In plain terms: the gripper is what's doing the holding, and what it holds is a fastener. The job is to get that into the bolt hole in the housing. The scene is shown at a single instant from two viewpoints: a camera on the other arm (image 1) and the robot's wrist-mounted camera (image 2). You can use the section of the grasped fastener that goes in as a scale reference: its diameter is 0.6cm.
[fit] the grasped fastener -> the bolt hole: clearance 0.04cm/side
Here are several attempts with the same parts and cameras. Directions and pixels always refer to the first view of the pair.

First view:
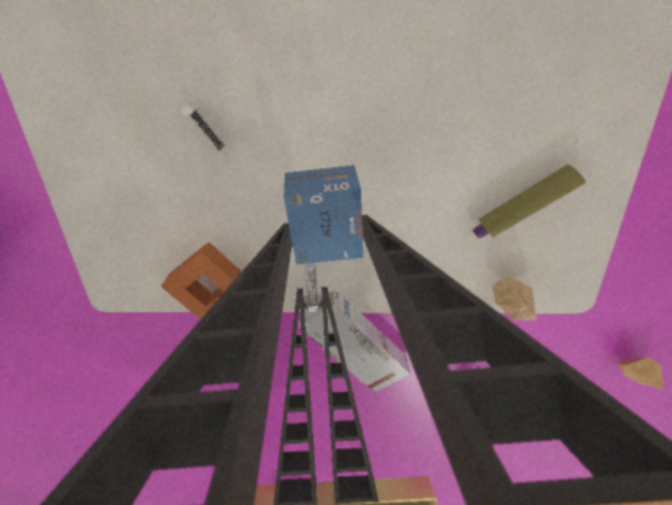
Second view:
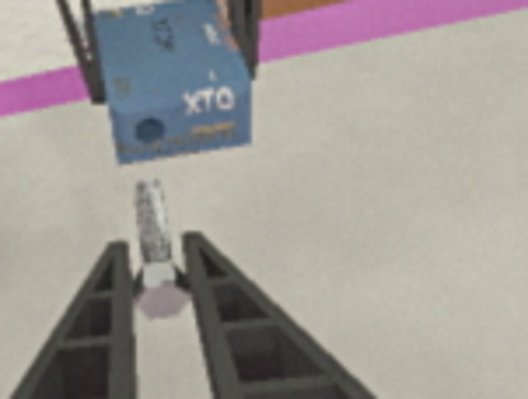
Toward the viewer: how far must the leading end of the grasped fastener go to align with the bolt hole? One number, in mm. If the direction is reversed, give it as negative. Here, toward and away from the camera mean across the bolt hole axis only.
5.1
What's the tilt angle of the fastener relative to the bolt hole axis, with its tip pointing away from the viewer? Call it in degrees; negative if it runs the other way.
1.9
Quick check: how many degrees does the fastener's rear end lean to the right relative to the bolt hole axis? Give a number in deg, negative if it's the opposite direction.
-3.3
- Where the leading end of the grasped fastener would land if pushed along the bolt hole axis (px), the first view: (307, 247)

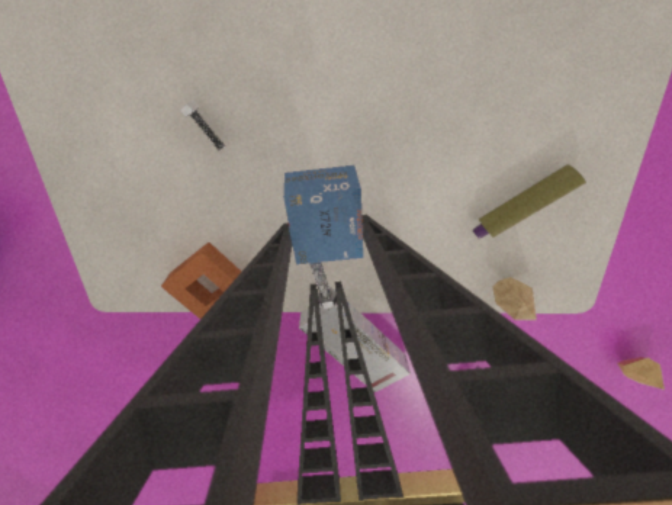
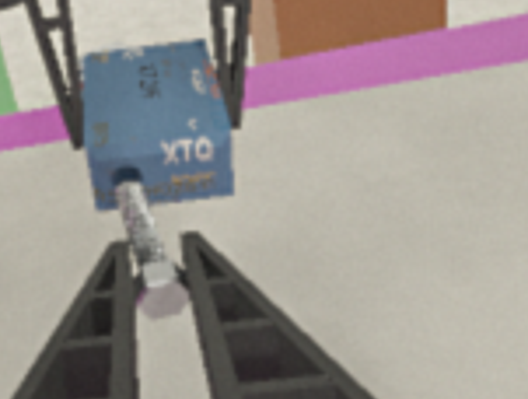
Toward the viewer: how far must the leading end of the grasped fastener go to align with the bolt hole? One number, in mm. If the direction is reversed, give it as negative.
-0.2
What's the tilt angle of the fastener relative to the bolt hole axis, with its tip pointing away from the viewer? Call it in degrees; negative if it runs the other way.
1.0
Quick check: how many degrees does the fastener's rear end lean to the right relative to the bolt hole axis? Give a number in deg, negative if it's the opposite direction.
8.2
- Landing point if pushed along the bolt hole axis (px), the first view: (313, 254)

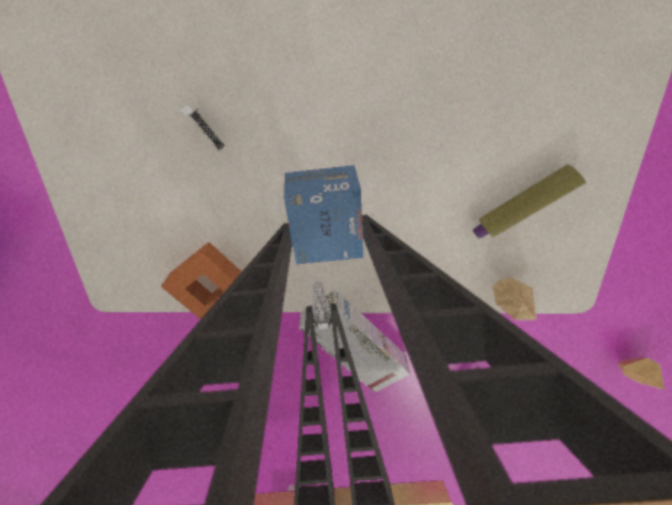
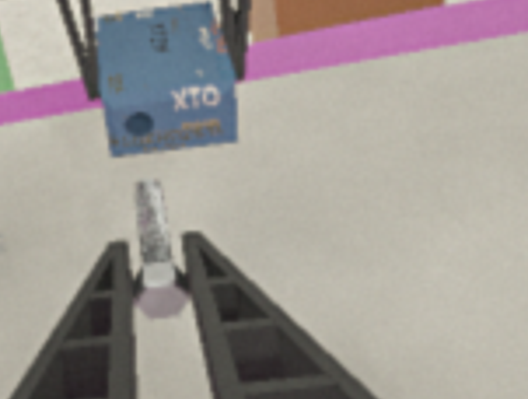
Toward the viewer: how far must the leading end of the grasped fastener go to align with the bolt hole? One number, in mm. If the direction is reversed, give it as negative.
0.0
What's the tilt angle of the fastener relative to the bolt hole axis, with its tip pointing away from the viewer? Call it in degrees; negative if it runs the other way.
0.0
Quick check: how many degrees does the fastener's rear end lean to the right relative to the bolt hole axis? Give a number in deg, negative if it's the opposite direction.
0.0
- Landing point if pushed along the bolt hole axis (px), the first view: (313, 253)
